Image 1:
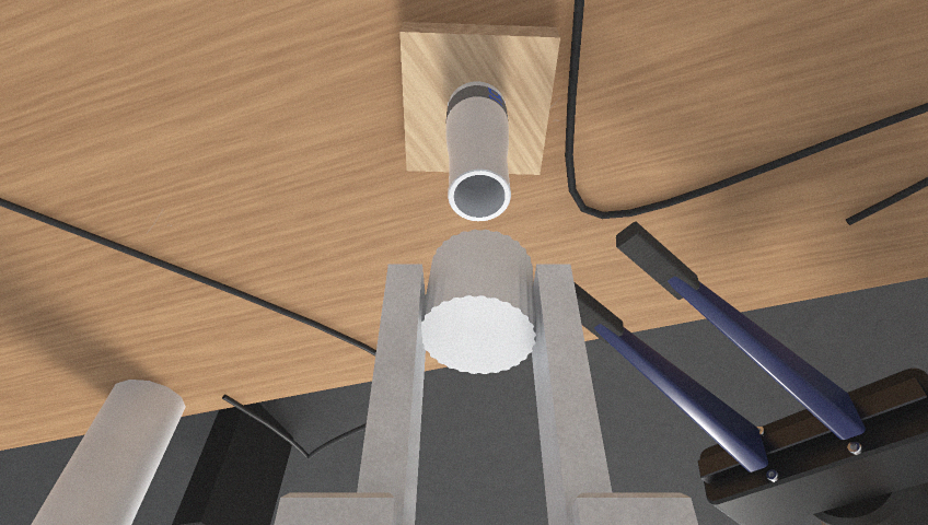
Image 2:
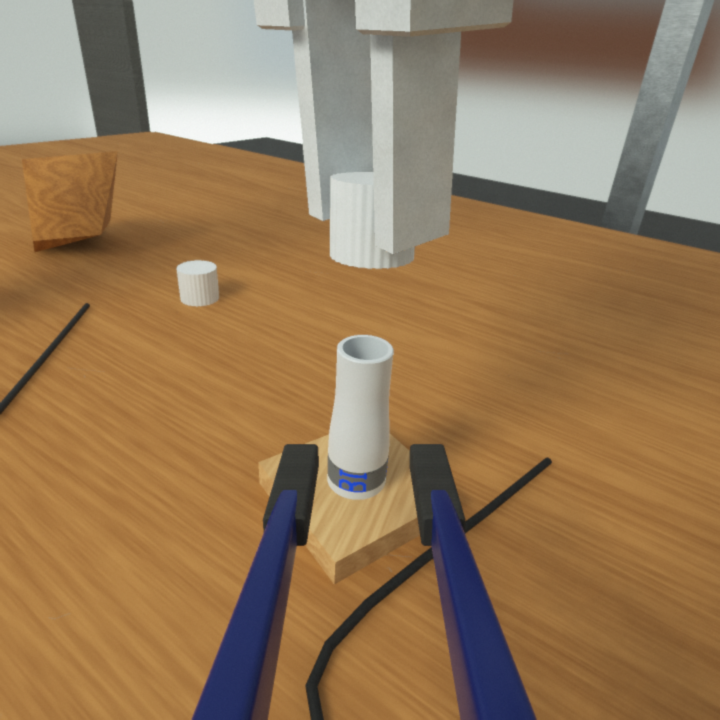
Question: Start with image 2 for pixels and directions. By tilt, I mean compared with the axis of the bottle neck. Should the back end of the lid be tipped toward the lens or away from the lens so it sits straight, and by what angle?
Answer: Toward the lens, 4°
